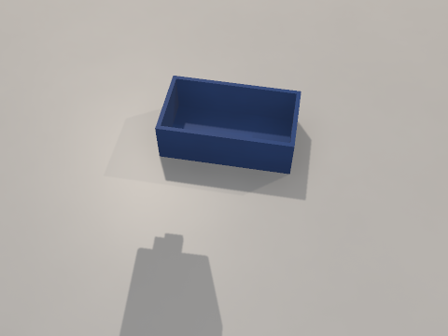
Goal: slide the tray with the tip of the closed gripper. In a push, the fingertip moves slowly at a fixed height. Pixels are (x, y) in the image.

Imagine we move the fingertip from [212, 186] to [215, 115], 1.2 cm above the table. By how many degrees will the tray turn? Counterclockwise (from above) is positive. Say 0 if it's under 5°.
-37
